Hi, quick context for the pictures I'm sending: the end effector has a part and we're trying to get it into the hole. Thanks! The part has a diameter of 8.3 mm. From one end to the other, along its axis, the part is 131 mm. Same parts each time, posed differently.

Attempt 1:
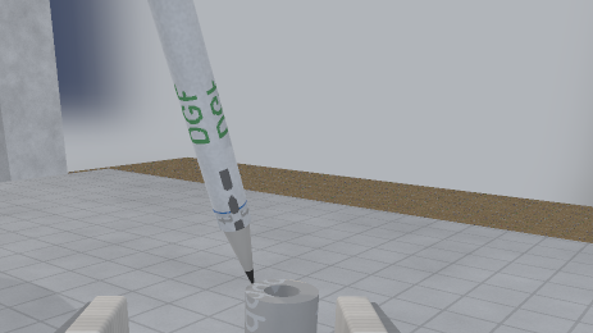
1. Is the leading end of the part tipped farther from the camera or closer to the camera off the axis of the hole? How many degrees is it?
20° farther

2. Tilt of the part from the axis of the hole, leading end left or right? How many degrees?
13° right

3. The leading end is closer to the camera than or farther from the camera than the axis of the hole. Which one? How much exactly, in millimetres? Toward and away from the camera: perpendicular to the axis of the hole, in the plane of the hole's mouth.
2 mm farther

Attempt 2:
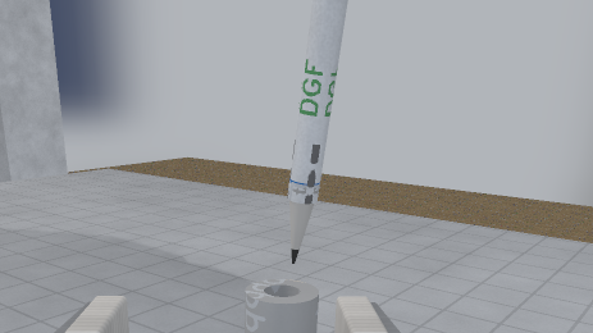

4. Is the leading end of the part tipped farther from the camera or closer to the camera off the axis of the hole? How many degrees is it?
6° farther

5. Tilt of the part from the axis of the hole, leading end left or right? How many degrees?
5° left

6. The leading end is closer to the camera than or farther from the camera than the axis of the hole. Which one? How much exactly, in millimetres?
20 mm farther

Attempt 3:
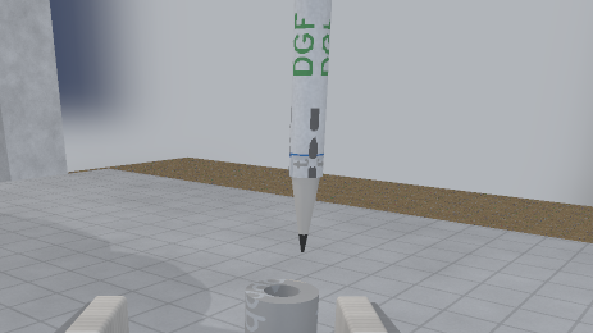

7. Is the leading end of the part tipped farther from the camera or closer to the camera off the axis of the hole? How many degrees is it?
0°

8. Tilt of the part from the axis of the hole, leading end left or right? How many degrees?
0°

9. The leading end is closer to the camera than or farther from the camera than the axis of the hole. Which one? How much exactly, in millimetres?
3 mm farther

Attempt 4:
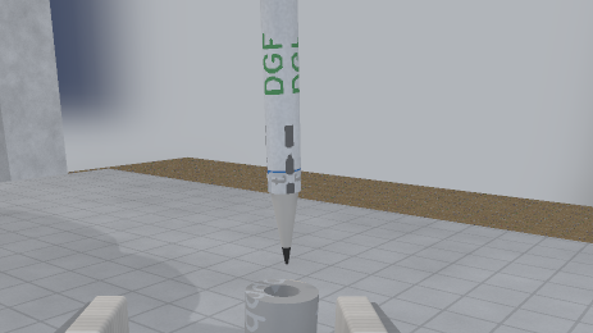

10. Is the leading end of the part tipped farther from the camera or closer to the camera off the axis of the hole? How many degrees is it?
2° farther

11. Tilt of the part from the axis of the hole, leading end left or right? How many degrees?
4° right

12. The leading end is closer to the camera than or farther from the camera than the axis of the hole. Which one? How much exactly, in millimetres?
4 mm farther

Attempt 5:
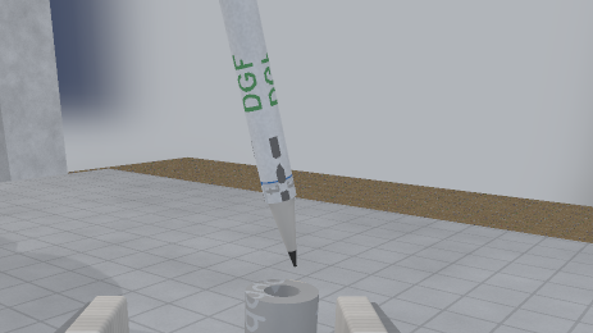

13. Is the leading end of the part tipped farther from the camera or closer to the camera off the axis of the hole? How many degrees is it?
5° farther

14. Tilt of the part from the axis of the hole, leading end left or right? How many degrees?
14° right

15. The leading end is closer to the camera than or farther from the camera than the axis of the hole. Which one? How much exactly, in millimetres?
9 mm farther

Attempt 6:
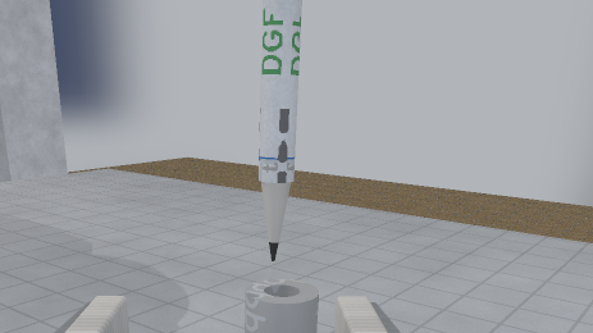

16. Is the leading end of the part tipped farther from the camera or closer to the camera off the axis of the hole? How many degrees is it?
1° closer

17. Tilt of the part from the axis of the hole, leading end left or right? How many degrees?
0°

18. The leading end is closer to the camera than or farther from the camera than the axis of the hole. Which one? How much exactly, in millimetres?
6 mm closer

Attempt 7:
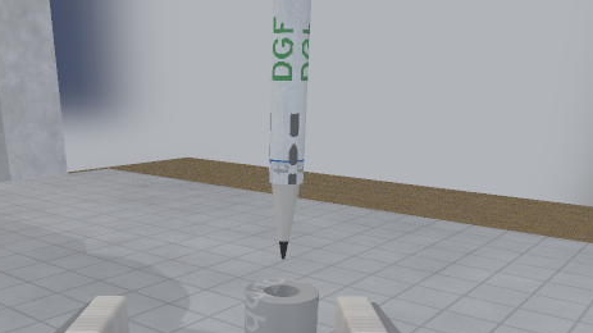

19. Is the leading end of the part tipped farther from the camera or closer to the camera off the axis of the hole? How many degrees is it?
0°

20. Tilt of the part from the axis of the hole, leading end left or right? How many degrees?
0°

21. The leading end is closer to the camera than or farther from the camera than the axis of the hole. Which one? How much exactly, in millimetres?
0 mm

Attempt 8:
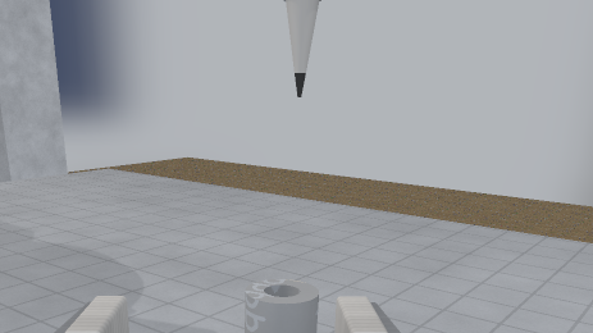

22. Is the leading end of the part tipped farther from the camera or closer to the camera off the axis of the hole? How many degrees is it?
7° closer

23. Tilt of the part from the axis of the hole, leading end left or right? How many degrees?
0°

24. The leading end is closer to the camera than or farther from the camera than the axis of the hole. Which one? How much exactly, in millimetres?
6 mm closer
